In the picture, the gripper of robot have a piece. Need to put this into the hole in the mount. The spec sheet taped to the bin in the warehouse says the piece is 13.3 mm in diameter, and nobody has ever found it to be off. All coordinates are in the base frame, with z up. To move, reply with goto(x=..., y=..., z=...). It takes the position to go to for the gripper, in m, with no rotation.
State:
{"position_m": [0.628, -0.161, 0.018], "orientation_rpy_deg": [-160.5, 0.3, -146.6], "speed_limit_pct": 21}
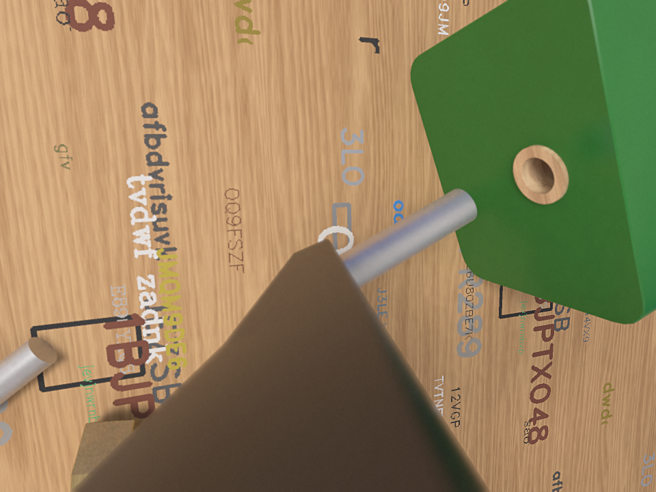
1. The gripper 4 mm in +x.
goto(x=0.632, y=-0.161, z=0.018)
